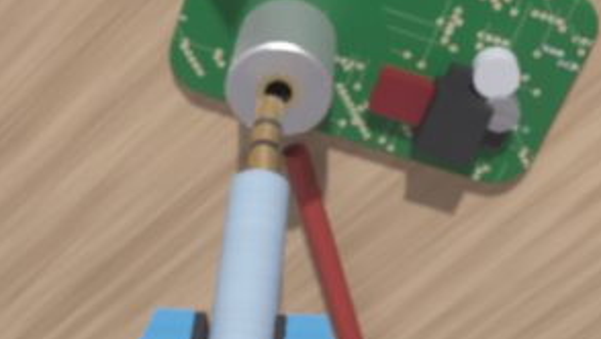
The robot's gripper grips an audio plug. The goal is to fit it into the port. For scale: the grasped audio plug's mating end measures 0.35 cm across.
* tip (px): [270, 101]
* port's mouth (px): [278, 92]
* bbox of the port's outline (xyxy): [264, 79, 292, 104]
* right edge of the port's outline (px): [292, 95]
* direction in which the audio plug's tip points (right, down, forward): [0.04, -0.74, 0.67]
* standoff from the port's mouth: 2.5 mm
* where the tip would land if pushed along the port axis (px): [271, 91]
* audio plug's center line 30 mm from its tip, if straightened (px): [242, 239]
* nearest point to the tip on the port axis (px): [276, 101]
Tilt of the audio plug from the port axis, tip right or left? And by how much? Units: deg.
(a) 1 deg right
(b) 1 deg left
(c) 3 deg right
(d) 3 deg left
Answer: d
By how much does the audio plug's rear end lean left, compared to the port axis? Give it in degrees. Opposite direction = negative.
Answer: -3
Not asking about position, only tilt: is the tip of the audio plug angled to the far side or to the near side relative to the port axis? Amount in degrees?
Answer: near side, 20 deg
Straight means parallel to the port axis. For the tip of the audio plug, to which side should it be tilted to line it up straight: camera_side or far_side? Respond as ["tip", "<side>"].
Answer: ["tip", "far_side"]
